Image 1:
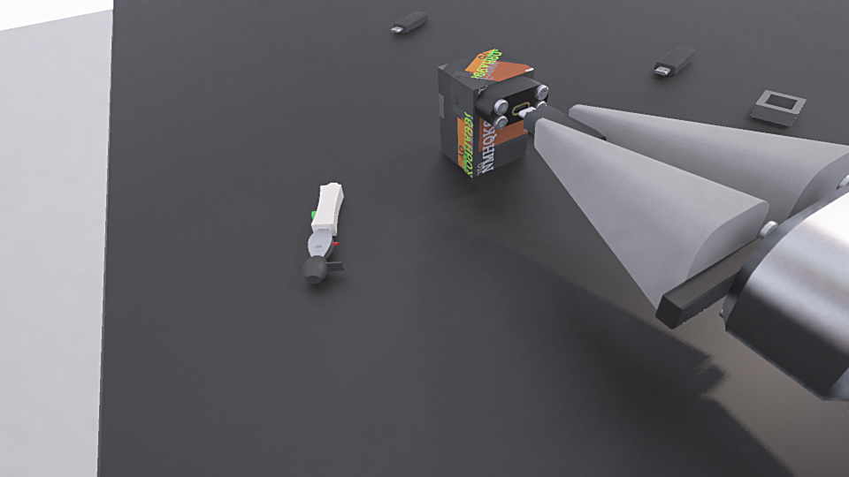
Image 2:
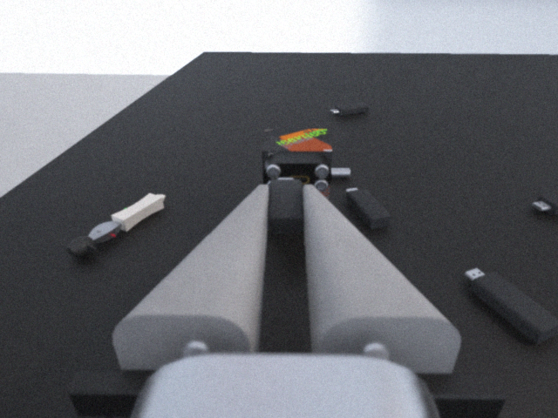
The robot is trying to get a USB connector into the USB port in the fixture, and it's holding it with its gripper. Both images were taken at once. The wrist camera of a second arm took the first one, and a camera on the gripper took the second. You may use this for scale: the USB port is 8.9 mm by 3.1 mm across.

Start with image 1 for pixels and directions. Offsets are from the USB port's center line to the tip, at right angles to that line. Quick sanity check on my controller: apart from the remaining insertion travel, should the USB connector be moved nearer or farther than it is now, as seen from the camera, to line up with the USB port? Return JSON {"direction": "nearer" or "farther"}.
{"direction": "farther"}
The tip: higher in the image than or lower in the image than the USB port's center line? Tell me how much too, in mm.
0 mm
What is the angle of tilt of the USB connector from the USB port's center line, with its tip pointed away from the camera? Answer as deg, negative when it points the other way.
2.1
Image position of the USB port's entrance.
(521, 108)
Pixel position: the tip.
(525, 111)
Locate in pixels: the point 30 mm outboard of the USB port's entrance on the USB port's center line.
(563, 135)
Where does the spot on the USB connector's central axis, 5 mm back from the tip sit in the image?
(532, 115)
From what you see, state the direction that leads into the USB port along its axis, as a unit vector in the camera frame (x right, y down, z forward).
[-0.50, -0.58, 0.65]
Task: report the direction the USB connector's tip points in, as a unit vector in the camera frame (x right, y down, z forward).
[-0.49, -0.54, 0.68]
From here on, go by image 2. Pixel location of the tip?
(285, 180)
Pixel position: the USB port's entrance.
(299, 180)
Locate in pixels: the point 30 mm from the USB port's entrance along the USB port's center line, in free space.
(301, 211)
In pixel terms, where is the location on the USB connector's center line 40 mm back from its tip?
(285, 223)
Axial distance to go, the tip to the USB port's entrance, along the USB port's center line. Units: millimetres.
11 mm
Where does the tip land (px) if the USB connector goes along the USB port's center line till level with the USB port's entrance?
(285, 169)
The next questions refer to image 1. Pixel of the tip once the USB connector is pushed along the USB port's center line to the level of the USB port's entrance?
(510, 101)
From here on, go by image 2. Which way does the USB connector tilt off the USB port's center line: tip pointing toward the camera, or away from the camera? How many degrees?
Away, 3.1°
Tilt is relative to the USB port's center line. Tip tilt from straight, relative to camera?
3.1° away from the camera.
